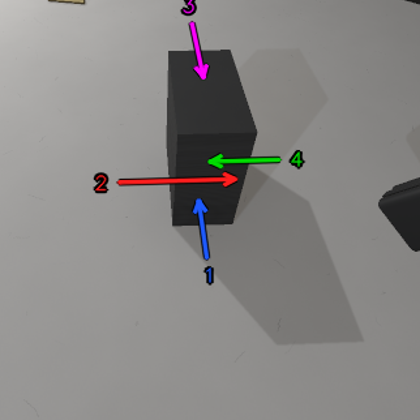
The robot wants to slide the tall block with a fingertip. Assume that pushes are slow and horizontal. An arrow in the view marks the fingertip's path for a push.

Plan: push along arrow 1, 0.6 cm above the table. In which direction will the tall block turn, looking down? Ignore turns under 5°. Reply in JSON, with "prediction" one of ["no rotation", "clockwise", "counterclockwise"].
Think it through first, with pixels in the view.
The push goes from [206, 257] to [198, 200].
In the view, it goes mostly up.
The center of mass is at [201, 139]. Projected to the push's height, it's at [196, 173].
The push's line passes through the center of mass.
Pushing up, through the center of mass, slides it with almost no turn.
Answer: {"prediction": "no rotation"}
